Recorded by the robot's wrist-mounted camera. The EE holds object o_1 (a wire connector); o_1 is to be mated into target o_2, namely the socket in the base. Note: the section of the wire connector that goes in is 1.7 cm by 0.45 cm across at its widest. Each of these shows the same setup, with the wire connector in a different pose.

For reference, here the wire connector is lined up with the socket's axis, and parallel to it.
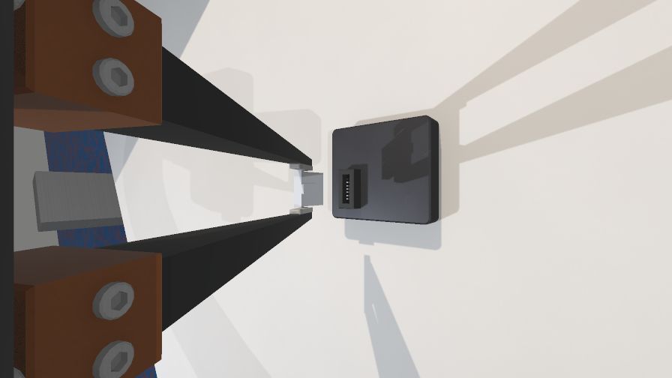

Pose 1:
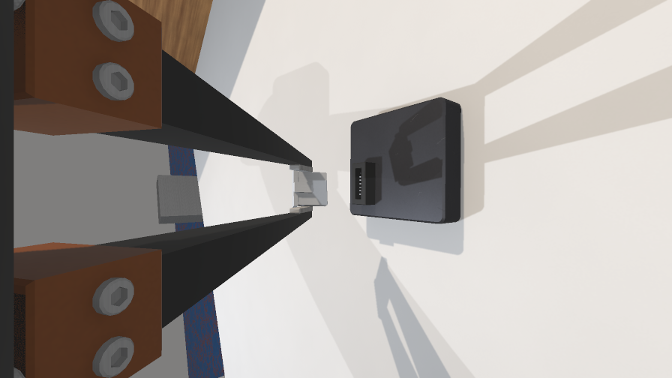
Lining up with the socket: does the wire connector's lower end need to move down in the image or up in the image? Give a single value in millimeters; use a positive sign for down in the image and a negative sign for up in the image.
-3.6
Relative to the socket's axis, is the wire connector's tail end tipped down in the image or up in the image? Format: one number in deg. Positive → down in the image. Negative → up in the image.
0
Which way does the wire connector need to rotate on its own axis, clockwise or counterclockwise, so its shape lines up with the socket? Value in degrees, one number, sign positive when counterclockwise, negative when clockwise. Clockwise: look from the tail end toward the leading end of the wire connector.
-13

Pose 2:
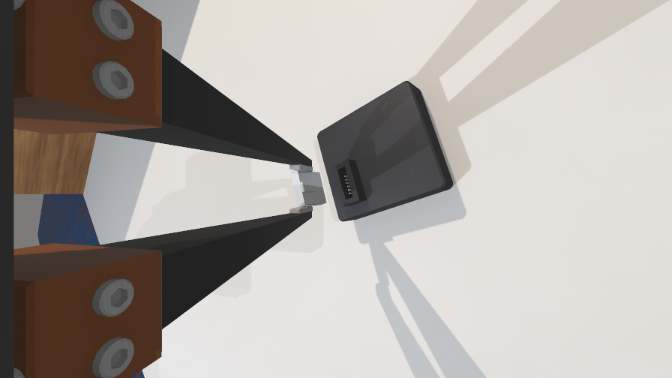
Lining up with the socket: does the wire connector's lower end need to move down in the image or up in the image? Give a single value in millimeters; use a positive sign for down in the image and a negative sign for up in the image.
-3.2
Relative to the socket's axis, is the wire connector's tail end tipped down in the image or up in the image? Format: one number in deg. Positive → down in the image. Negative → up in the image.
0
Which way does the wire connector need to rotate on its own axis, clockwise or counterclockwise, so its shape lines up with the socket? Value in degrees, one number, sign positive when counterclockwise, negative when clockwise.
+2

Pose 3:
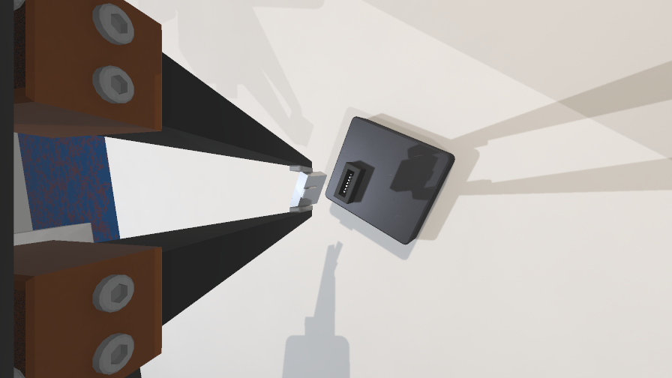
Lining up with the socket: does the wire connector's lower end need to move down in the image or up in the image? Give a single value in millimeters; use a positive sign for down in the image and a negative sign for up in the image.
-0.1
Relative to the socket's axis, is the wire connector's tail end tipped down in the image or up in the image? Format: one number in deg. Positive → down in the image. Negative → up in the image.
0
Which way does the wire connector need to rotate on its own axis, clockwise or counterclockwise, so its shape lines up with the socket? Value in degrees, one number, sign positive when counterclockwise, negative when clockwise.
0

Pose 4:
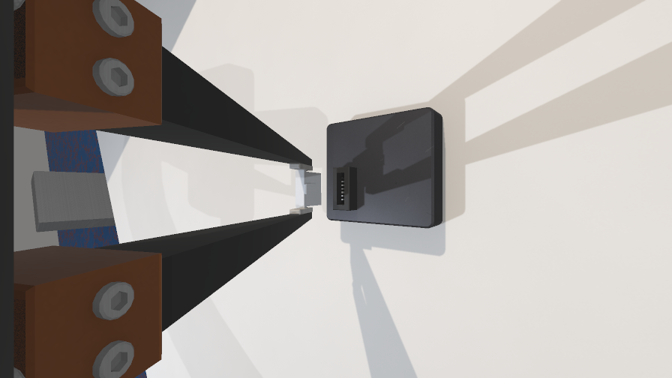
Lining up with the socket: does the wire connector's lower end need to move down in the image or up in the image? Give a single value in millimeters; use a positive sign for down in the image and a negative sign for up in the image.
-0.2
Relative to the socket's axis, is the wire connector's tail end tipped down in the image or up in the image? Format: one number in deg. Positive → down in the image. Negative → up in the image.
0
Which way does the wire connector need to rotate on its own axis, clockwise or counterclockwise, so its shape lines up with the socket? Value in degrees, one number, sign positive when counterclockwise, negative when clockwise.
-1

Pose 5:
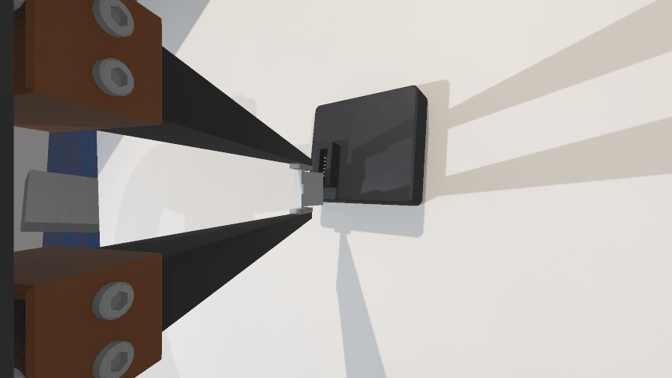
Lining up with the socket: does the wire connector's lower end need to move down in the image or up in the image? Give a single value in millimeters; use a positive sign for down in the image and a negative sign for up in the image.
-13.2
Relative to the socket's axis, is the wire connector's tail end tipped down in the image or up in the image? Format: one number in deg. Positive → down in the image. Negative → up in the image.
+8
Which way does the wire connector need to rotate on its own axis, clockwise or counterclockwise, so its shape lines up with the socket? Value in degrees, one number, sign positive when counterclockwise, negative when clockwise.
0

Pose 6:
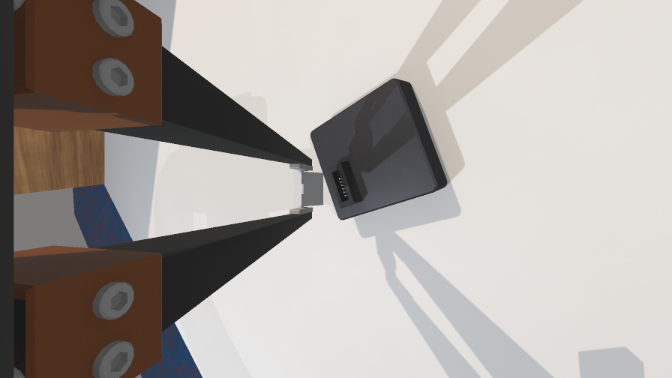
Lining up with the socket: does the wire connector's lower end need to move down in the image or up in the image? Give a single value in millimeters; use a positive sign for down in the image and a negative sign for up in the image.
+0.9
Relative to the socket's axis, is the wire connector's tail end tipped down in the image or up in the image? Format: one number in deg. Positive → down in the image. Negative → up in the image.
-9
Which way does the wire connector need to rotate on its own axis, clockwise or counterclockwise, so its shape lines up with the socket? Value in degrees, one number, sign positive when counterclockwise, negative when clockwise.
+17

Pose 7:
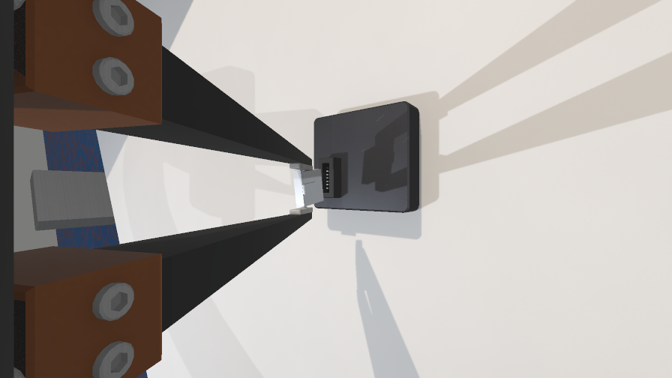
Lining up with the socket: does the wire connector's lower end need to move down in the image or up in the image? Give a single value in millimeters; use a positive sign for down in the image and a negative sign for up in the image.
-4.1
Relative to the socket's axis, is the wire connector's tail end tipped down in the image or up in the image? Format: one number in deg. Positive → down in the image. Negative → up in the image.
+8
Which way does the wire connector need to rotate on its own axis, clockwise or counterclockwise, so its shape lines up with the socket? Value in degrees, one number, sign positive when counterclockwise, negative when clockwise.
0
